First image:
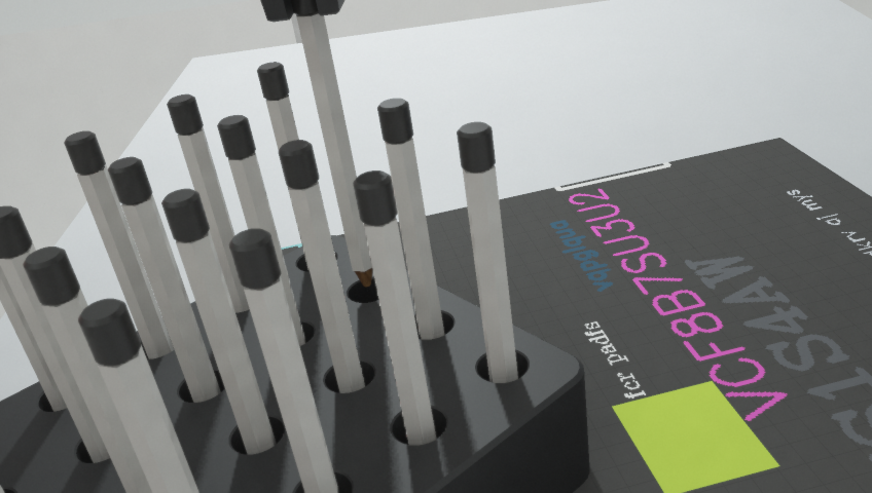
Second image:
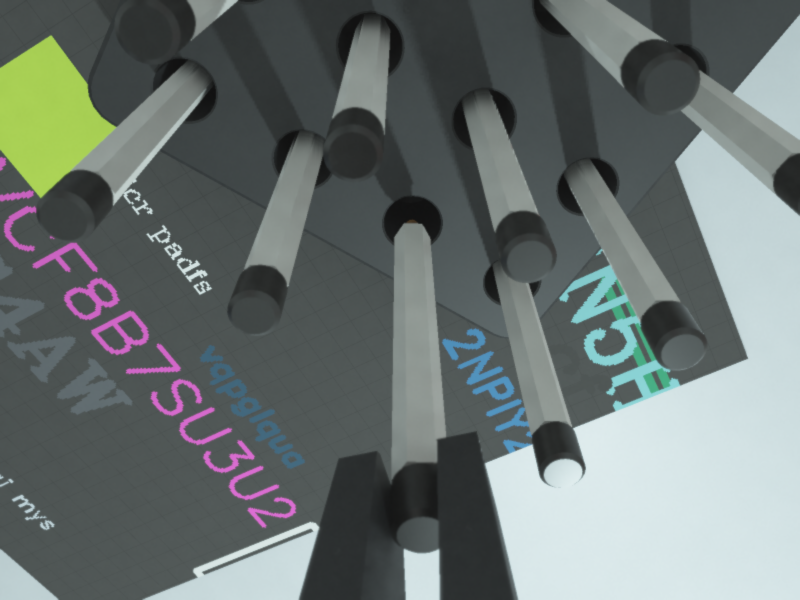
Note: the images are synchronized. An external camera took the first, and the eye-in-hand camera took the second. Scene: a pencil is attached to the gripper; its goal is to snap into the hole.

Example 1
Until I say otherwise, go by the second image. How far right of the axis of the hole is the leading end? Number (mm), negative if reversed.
-0.1

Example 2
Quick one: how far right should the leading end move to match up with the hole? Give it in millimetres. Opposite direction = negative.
0.1

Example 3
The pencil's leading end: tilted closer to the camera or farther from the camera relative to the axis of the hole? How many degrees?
0.0 degrees

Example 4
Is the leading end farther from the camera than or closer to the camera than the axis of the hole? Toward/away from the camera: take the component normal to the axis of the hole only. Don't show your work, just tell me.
closer
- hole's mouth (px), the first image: (369,289)
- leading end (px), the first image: (368,291)
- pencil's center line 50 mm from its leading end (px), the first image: (344,179)
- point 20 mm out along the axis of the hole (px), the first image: (360,247)
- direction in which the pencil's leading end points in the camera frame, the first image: [0.13, 0.85, 0.51]
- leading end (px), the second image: (411,220)
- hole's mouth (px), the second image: (412,223)
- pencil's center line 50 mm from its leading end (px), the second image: (414,303)
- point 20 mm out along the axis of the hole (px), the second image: (413,253)
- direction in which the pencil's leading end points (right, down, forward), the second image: [0.00, -0.50, 0.86]
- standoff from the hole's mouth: 0.2 mm
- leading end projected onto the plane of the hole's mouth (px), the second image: (411,220)
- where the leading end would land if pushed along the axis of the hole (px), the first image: (368,291)
